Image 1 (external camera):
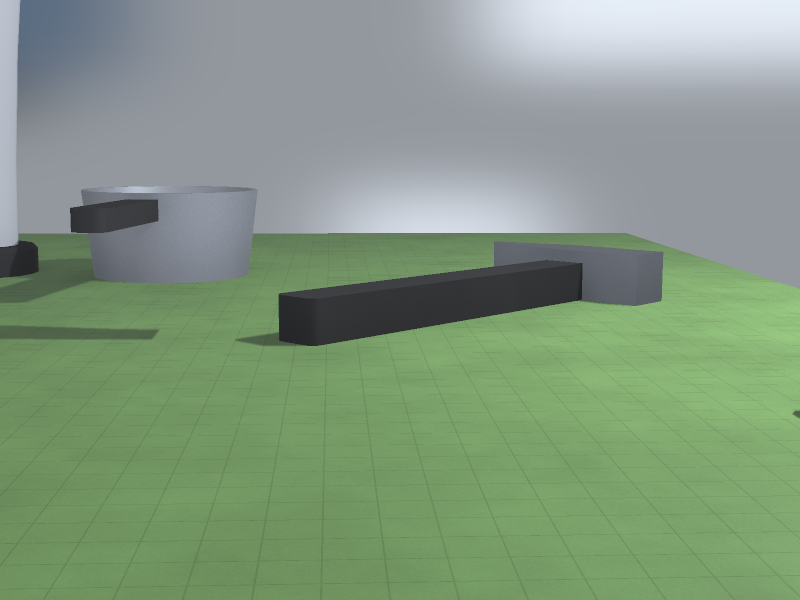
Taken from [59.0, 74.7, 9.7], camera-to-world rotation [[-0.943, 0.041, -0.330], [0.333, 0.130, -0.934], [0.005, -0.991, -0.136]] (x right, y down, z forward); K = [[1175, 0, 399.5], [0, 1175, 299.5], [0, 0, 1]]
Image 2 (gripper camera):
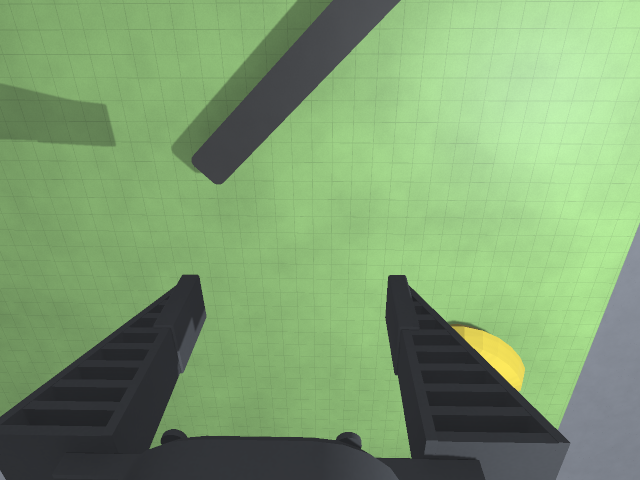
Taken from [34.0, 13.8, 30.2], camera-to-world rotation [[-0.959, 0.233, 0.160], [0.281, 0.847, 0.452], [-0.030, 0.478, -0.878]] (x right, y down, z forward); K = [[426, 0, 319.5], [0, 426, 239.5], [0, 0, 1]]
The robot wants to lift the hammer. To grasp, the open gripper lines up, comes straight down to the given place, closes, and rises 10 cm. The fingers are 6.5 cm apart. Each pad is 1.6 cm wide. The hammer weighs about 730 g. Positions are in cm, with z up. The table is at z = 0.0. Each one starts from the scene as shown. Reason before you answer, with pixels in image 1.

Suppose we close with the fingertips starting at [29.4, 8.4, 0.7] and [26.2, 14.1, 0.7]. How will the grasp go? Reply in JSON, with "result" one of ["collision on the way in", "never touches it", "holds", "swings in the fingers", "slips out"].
Open fingertips: [494, 285] and [583, 294]
Their height above the table: 0.7 cm
Way in: clear.
The fingers overlap it by 1.6 cm from their tips.
Width at the pads: 2.7 cm
Once gripped, the pads press on it head-on.
Weight: about 730 g
Center of mass: [569, 274], 2.5 cm horizontally from the middle of where it's gripped
The pads can hold that.
Answer: {"result": "holds"}

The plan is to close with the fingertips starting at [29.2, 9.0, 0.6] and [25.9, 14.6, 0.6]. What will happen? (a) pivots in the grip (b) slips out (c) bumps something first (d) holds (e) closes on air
Open fingertips: [500, 287] and [592, 297]
Their height above the table: 0.6 cm
Way in: clear.
The fingers overlap it by 1.7 cm from their tips.
Width at the pads: 2.6 cm
Once gripped, the pads press on it head-on.
Weight: about 730 g
Center of mass: [569, 274], 2.5 cm horizontally from the middle of where it's gripped
The pads can hold that.
Answer: d

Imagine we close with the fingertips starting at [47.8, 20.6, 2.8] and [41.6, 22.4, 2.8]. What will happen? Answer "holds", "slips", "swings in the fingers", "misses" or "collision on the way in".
Open fingertips: [240, 286] and [378, 285]
Their height above the table: 2.8 cm
Way in: clear.
Between the pads: nothing. They close 0.5 cm short of it.
Answer: misses

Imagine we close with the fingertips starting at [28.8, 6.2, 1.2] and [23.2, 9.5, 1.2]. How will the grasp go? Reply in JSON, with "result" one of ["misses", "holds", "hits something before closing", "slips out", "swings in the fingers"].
Open fingertips: [488, 272] and [591, 275]
Their height above the table: 1.2 cm
Way in: a finger hits the hammer at [599, 248].
Answer: {"result": "hits something before closing"}

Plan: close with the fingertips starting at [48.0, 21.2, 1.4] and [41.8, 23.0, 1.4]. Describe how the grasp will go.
Open fingertips: [239, 317] and [378, 316]
Their height above the table: 1.4 cm
Way in: clear.
The fingers overlap it by 0.9 cm from their tips.
They meet a corner or a slope.
That's too steep for friction to hold.
Answer: It slips out as the fingers close.

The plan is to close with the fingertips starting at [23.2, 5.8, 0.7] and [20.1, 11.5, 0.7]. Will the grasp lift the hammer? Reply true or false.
Open fingertips: [563, 276] and [650, 284]
Their height above the table: 0.7 cm
Way in: clear.
Between the pads: nothing. They close 0.5 cm to the side of it.
Answer: false

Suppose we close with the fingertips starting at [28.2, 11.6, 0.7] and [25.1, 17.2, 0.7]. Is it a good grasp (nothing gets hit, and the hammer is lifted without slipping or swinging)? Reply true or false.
Open fingertips: [532, 290] and [628, 300]
Their height above the table: 0.7 cm
Way in: a finger hits the hammer at [541, 263].
Answer: false
